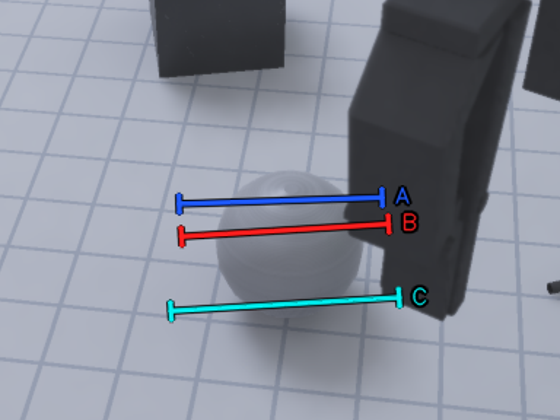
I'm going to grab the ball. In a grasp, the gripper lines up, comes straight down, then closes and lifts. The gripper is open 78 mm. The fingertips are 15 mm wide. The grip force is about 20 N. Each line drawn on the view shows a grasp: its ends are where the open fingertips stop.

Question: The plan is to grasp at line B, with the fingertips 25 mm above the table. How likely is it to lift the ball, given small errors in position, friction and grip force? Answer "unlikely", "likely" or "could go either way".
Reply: likely
